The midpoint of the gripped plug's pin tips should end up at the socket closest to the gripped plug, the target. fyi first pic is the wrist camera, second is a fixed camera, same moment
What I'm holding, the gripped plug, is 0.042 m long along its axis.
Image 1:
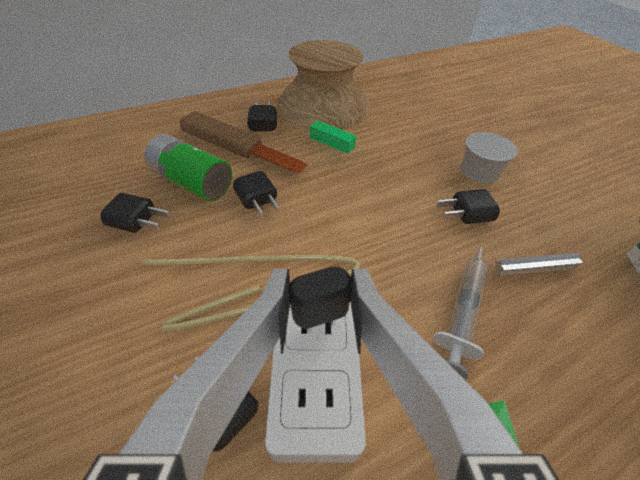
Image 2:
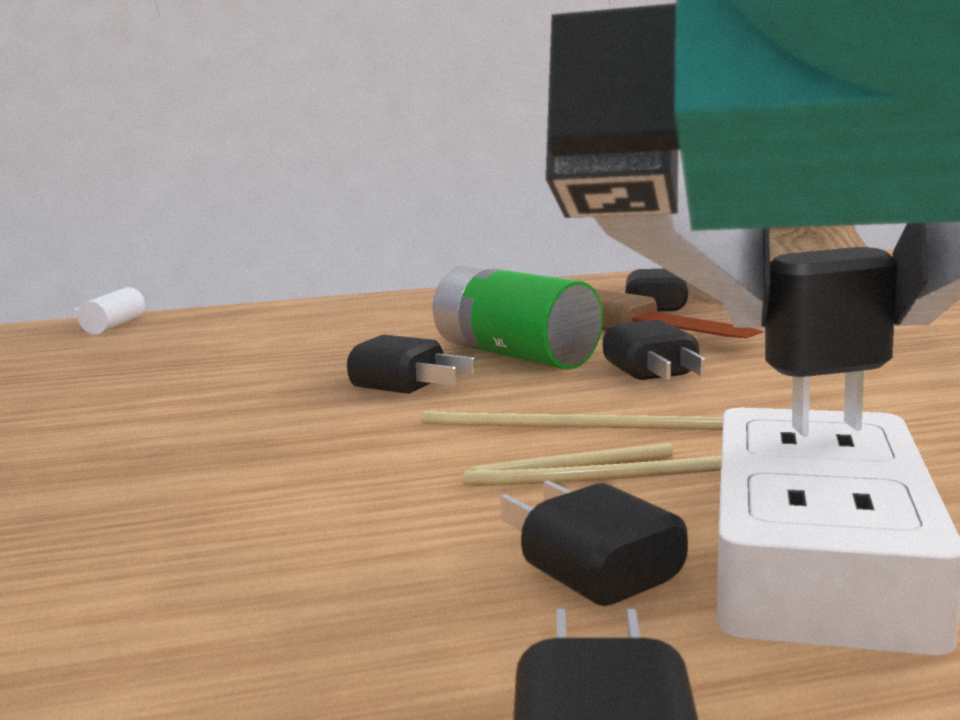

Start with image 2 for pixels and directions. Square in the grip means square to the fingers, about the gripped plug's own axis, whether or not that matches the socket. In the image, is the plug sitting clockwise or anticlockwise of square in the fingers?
anticlockwise
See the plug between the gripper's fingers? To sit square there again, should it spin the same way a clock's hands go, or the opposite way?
It should spin the same way as a clock's hands, by 19°.
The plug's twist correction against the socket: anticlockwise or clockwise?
The twist correction is clockwise.
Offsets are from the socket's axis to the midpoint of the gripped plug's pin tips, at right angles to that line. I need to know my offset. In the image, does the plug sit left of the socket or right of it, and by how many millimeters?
Right of it, 2.1 mm
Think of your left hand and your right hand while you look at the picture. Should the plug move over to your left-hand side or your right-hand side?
It should move over to the left-hand side.
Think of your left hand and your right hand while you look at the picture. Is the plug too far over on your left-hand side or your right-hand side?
It's too far over on the right-hand side.
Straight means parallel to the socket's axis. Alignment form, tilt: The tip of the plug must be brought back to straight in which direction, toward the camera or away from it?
The tip must be brought back 2° toward the camera.
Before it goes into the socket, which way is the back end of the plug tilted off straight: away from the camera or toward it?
The back end is tilted 2° toward the camera.
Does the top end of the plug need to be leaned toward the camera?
No
